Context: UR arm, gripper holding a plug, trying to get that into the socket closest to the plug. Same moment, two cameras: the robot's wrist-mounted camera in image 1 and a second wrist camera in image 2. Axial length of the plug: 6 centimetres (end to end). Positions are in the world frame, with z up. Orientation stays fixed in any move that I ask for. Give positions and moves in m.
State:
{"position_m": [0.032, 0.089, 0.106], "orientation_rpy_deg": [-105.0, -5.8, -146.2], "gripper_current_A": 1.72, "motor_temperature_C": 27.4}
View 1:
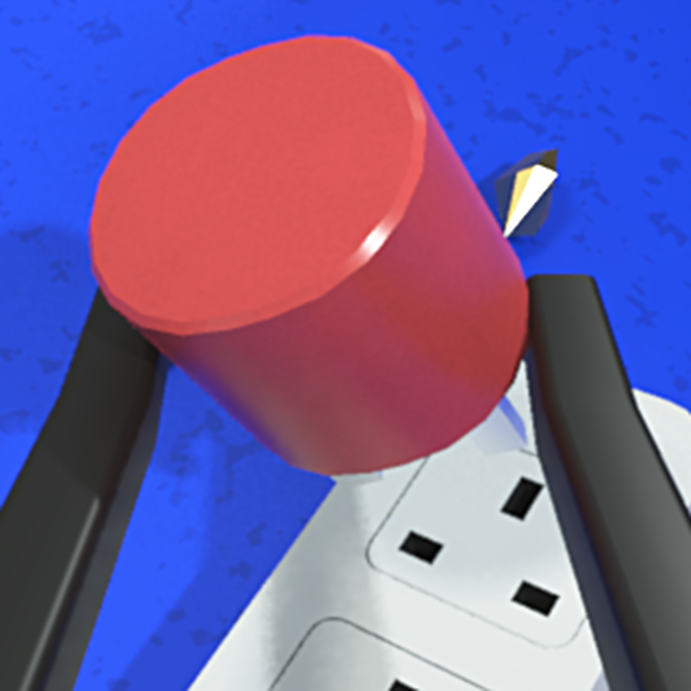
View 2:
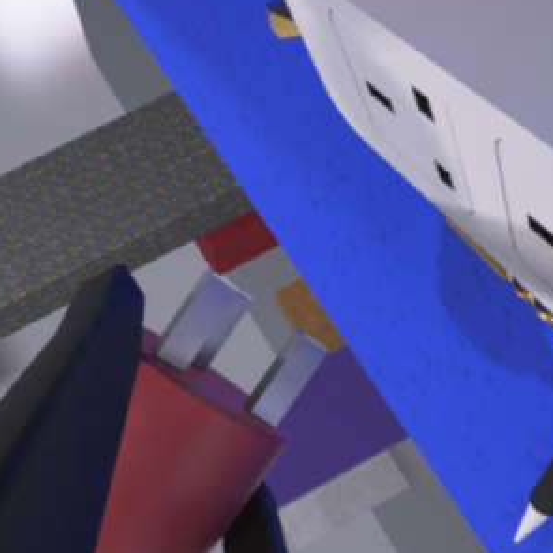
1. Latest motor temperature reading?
27.4 C
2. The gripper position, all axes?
[0.032, 0.089, 0.106]
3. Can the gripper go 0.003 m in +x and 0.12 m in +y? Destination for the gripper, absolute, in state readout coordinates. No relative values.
[0.035, 0.209, 0.106]
